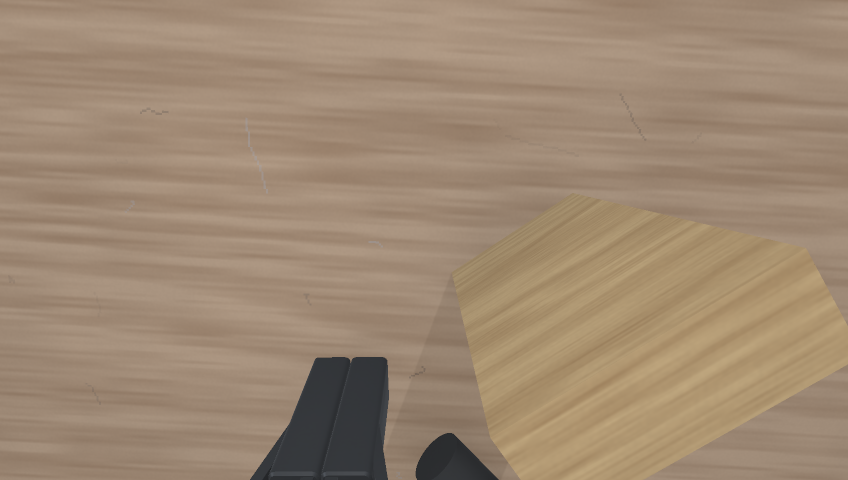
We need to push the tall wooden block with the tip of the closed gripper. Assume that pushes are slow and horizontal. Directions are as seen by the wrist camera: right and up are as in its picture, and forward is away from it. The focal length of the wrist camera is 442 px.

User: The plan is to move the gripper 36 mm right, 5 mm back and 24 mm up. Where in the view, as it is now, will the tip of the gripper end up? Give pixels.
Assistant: (486, 293)

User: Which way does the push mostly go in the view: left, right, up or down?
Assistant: right

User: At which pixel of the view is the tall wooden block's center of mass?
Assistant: (567, 295)

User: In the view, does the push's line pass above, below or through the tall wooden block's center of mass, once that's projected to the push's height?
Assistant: Through it

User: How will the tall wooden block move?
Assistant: It slides along with almost no turn.
